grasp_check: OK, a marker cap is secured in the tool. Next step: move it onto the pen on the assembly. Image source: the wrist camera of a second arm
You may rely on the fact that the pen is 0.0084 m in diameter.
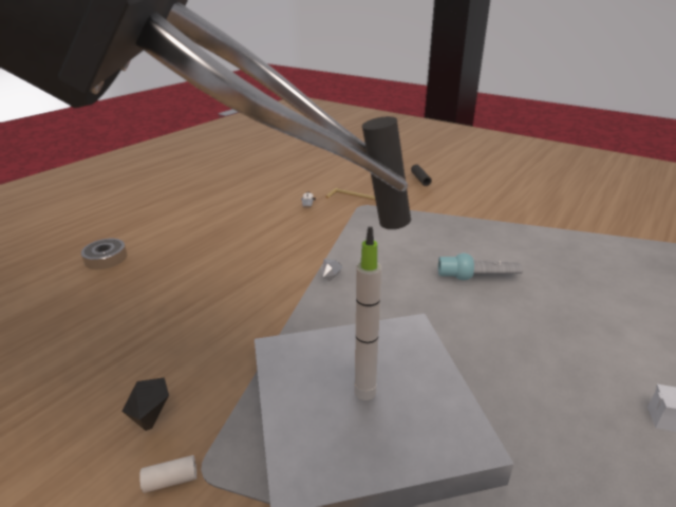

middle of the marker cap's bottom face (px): (395, 221)
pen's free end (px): (370, 227)
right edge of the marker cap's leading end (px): (411, 219)
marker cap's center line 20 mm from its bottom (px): (388, 177)
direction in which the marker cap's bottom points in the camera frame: [0.20, 0.84, 0.51]
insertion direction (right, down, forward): [0.01, 0.86, 0.51]
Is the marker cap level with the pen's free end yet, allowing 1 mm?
no
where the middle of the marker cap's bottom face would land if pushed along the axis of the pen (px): (393, 253)
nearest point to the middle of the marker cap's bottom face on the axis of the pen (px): (371, 198)
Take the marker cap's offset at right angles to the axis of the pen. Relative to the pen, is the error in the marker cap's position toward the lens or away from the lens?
Toward the lens
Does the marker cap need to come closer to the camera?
No.
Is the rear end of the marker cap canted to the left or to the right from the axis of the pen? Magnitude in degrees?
left, 11.0°
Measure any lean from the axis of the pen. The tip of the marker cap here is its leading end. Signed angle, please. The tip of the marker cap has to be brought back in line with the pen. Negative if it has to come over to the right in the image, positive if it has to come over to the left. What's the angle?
11.0°
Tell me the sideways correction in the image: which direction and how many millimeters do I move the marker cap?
Left, 10.7 mm
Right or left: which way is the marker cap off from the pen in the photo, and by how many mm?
Right, 10.7 mm
